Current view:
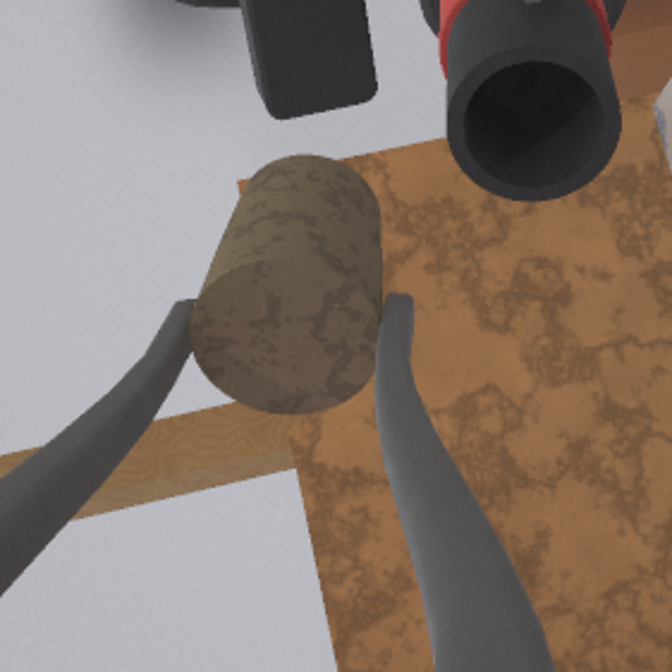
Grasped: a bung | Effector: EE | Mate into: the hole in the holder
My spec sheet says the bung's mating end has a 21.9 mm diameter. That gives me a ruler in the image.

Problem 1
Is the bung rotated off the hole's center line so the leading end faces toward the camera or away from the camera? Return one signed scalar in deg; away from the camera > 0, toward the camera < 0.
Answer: 0.0
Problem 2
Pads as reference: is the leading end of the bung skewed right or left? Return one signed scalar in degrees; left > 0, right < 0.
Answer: 0.0
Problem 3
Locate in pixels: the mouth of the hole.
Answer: (533, 126)
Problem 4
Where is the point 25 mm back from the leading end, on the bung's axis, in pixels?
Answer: (289, 322)
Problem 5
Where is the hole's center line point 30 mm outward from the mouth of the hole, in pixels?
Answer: (544, 223)
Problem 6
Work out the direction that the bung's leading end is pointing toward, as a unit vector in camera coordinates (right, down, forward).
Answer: [0.00, -0.52, 0.85]
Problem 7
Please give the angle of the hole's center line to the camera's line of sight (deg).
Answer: 27.0 degrees
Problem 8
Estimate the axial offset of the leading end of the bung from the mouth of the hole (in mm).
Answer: 28.9 mm
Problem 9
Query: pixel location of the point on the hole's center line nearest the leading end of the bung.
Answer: (544, 219)
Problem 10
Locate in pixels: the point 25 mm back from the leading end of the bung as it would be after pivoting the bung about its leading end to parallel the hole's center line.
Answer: (289, 322)
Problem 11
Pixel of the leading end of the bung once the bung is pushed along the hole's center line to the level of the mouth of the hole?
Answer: (328, 123)
